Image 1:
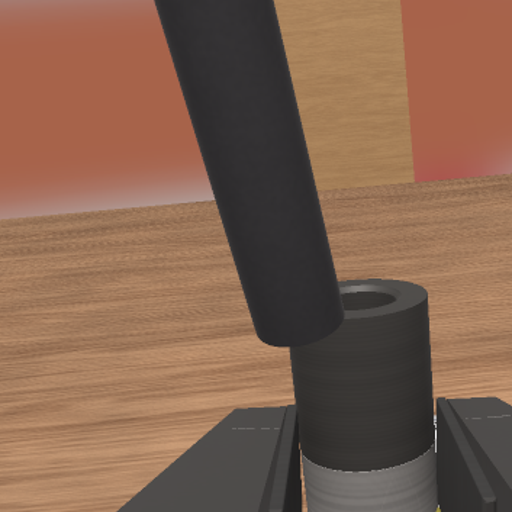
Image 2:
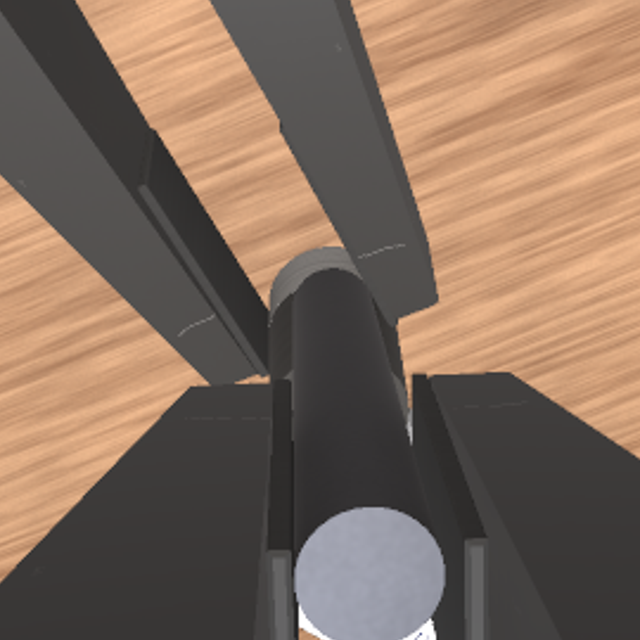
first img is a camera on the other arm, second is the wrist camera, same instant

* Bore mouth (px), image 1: (356, 297)
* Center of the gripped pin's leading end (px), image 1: (300, 320)
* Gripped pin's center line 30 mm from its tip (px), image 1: (233, 70)
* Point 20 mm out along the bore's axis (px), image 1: (344, 153)
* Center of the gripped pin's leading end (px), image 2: (332, 307)
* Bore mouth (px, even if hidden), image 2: (339, 414)
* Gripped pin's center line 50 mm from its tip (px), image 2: (348, 420)
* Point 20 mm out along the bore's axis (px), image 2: (345, 500)
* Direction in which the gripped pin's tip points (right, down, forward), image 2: [-0.11, -0.19, 0.98]
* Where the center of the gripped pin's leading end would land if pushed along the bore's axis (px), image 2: (332, 297)
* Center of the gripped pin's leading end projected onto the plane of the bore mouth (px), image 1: (302, 341)

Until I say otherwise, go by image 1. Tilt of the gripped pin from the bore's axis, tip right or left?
Right

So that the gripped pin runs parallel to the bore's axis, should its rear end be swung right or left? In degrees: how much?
Right, 6.9°

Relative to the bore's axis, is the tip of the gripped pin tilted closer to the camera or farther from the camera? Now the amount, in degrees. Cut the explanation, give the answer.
Farther, 15.1°

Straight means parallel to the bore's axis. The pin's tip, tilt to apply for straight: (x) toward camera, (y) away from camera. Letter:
x

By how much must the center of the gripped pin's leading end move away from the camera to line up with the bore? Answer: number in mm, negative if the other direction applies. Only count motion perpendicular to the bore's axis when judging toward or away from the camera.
17.7

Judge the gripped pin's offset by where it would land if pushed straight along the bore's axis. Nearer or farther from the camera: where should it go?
farther
